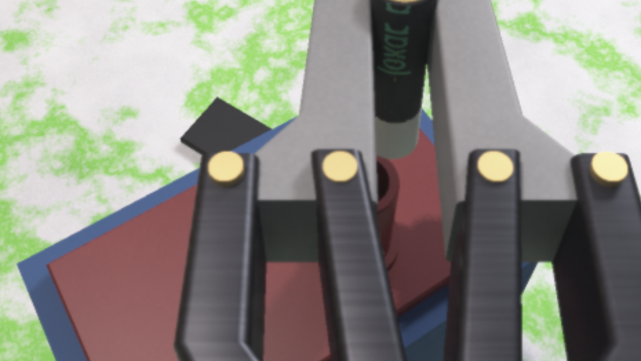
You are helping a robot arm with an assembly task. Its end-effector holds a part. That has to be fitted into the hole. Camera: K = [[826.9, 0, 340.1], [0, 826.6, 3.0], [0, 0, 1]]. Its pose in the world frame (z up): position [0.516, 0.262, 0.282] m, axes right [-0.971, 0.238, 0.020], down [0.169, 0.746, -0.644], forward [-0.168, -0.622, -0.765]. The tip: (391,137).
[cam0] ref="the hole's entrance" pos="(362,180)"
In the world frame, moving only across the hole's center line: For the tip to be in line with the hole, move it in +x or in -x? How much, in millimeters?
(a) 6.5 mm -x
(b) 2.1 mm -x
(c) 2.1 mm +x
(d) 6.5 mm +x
d

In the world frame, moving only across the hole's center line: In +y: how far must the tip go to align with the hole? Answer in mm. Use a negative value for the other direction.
3.3

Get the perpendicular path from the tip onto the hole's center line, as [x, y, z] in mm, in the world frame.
[6.5, 3.3, 0.0]

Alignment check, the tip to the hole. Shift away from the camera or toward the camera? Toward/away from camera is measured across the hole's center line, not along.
toward

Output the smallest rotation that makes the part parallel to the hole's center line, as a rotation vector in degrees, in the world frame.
[-4, 0, 0]

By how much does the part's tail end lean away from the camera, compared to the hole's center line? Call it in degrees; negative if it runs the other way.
4

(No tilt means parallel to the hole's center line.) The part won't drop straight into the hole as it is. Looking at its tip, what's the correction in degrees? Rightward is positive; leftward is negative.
-2°

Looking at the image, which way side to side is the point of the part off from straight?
Right

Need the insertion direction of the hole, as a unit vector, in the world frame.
[0.00, 0.00, -1.00]
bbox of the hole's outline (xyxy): [334, 156, 389, 205]
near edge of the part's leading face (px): (389,159)
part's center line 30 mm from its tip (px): (399,38)
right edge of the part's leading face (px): (416,140)
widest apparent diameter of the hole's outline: 55 px
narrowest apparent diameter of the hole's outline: 49 px
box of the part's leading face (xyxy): [366, 117, 416, 159]
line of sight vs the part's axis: 35 deg
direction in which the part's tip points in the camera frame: [0.00, 0.69, 0.72]
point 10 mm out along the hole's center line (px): (364,156)
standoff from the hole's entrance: 9.0 mm
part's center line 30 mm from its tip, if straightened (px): (403,47)
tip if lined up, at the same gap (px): (364,158)
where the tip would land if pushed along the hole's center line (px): (388,160)
